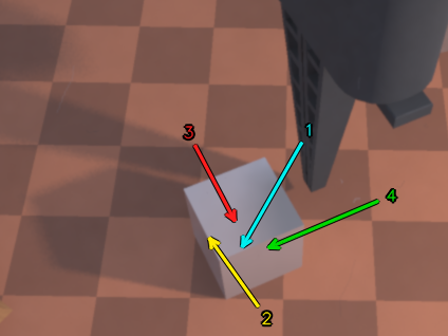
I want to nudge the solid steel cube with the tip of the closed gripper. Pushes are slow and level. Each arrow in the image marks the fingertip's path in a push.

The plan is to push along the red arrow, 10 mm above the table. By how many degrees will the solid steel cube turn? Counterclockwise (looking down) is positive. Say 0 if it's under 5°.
0
